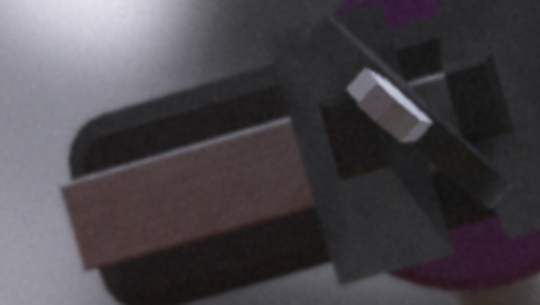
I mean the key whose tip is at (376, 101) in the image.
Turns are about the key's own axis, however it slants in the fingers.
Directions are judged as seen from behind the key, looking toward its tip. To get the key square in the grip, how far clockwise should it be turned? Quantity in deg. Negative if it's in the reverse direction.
-31

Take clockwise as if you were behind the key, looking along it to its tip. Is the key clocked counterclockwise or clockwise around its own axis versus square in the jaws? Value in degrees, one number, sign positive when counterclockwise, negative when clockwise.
-31

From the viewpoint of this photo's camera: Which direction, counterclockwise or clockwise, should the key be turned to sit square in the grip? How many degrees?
Clockwise, 31 degrees
